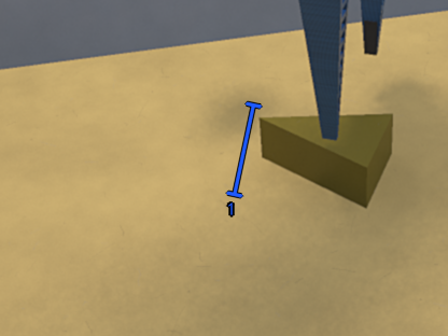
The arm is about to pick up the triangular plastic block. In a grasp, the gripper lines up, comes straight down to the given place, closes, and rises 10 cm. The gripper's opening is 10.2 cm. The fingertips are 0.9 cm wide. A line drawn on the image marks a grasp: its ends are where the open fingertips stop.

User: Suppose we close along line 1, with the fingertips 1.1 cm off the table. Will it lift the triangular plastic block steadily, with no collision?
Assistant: No
